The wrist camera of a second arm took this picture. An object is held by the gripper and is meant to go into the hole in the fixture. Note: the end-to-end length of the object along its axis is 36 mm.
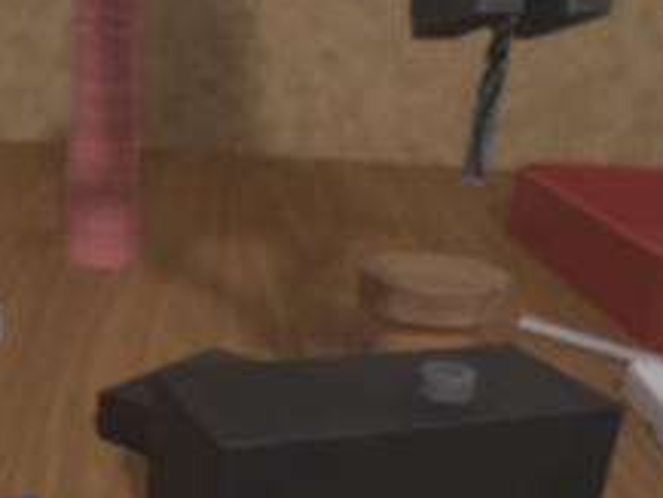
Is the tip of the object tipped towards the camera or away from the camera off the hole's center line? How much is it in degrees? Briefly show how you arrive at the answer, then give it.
If it were straight, the object would be seen about 81° from end-on
It's seen about 81° from end-on
Its tail end leans 81 - 81 = 0°
Answer: 0°

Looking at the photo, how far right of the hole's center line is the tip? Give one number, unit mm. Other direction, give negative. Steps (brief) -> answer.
Tip at [472, 179], hole at [448, 370]
Gap along the axis ≈ 36.4 mm
Pushed straight in, it lands at [440, 364]
Its miss has a component of 8.8 px left
Scale that way ≈ 5.16 px/mm
Offset = 8.8 / 5.16 = 1.7 mm
Answer: -1.7

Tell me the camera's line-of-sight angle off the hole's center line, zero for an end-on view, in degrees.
71

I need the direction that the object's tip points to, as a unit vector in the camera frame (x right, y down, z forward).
[-0.08, 0.89, 0.44]
